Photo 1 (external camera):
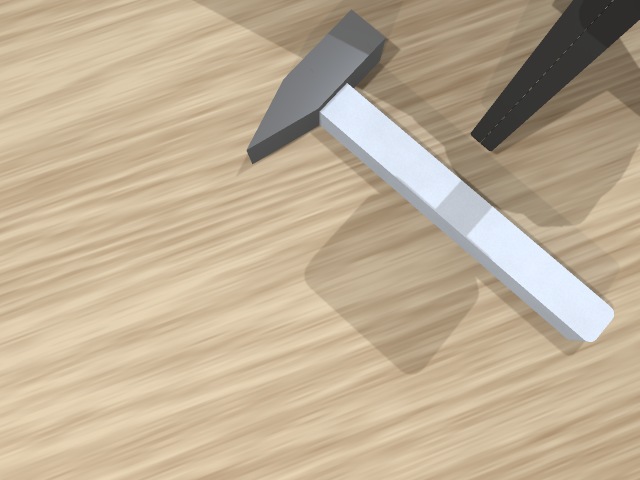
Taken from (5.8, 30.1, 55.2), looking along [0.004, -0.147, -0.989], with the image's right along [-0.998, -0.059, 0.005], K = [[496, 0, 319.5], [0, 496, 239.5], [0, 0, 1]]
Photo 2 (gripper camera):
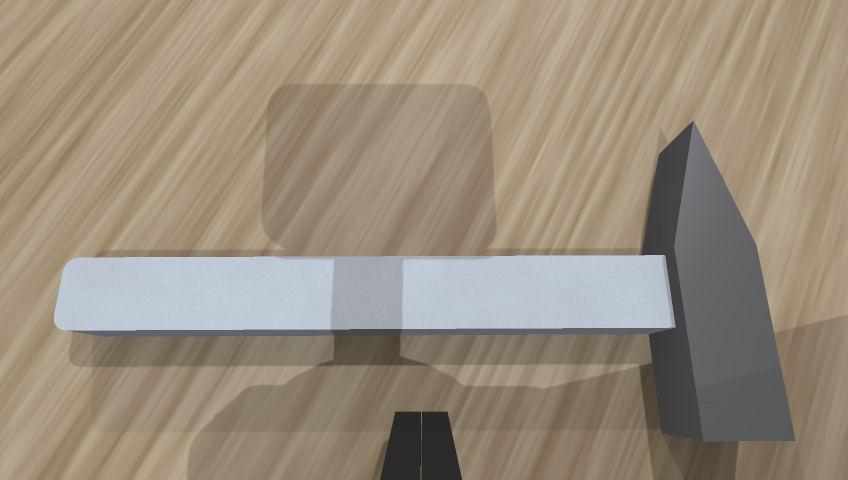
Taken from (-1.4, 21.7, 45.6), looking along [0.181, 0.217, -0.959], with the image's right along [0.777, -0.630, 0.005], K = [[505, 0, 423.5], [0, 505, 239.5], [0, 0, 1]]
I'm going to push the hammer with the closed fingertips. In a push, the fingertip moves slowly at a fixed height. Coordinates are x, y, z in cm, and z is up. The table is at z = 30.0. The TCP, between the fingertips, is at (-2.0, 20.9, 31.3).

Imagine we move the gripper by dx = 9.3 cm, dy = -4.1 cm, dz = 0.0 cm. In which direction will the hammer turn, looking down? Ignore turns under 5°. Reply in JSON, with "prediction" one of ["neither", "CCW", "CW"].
{"prediction": "CCW"}
